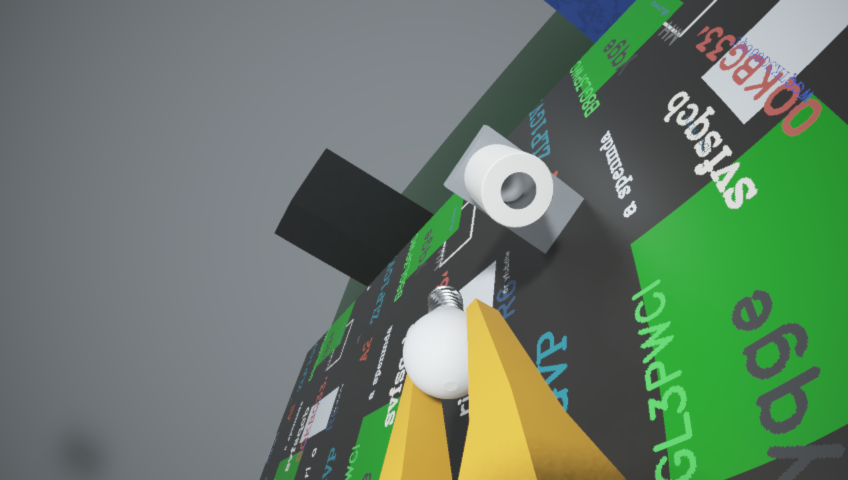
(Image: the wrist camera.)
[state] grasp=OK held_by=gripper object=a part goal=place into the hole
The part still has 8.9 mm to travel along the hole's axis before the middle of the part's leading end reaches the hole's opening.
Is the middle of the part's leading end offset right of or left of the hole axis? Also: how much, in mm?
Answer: 26.6 mm left

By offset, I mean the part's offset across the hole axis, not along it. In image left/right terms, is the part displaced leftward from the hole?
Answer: Yes

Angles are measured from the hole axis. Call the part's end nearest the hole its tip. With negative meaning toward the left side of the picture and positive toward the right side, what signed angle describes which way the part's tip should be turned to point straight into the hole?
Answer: -7°

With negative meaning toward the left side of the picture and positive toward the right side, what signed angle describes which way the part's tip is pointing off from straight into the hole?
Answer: +7°

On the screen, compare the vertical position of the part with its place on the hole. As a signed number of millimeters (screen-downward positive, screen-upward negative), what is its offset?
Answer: +35.0 mm

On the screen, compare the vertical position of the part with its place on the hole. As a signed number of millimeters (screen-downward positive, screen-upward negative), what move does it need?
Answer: -35.0 mm

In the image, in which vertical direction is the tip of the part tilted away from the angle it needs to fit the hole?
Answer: Up

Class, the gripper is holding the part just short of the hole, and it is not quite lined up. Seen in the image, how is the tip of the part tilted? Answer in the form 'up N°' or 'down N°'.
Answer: up 10°
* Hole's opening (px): [518, 190]
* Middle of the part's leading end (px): [445, 299]
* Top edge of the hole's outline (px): [519, 171]
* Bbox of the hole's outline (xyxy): [500, 171, 536, 209]
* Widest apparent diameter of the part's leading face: 34 px
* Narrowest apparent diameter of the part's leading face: 28 px
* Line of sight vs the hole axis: 22°
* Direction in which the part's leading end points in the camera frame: [0.00, -0.46, 0.89]
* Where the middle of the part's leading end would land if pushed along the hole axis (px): [441, 288]
